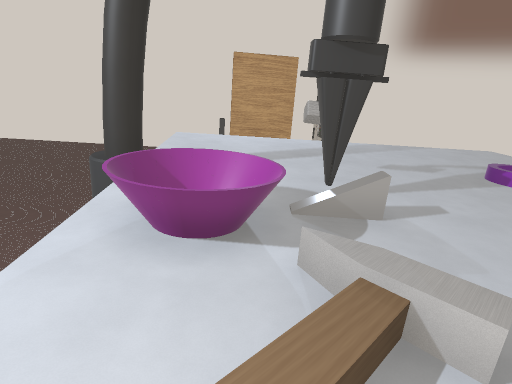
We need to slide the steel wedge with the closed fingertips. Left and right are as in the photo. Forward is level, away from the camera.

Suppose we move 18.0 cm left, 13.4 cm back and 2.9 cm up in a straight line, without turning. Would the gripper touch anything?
Yes
